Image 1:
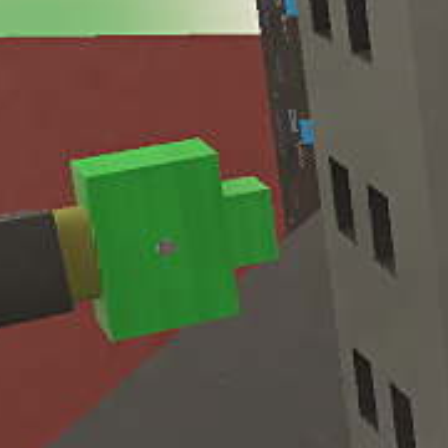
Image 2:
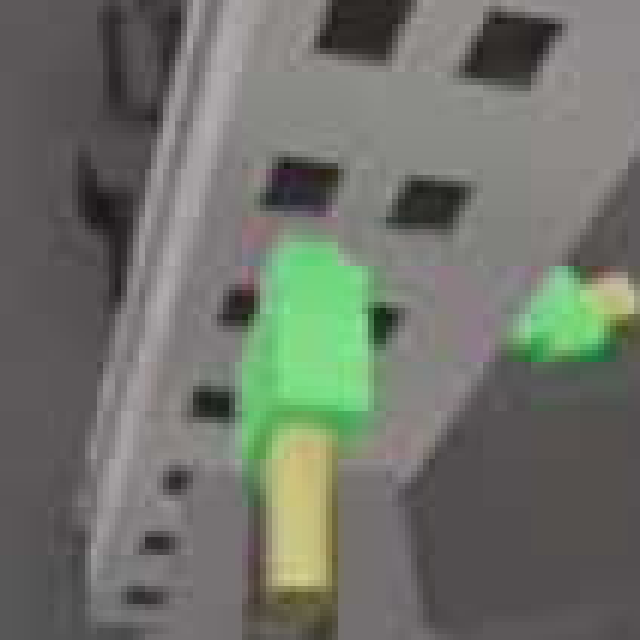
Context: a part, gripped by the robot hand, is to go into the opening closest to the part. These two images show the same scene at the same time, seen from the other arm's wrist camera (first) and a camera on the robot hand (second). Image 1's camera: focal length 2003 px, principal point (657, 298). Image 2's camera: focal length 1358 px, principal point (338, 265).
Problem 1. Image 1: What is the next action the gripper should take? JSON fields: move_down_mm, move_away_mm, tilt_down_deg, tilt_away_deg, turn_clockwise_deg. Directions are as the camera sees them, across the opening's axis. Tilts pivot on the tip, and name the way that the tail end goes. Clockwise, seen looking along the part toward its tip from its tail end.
{"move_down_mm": -0.2, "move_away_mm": 0.2, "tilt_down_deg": 0, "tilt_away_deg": 0, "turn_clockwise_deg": 0}
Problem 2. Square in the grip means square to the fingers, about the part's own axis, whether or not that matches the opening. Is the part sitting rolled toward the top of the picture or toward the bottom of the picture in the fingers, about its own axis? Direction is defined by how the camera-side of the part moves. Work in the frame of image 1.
down
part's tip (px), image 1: (266, 216)
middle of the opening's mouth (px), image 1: (342, 200)
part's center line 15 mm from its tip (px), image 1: (152, 239)
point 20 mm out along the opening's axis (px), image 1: (194, 229)
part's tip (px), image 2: (300, 264)
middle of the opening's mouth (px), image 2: (300, 188)
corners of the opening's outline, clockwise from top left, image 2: (277, 155), (344, 166), (323, 218), (258, 208)
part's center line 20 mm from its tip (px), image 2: (297, 428)
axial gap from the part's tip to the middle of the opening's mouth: 10 mm
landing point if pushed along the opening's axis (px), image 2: (302, 188)
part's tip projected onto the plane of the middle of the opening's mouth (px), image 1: (343, 201)
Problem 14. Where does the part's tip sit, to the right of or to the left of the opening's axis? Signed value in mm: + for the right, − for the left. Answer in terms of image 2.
0
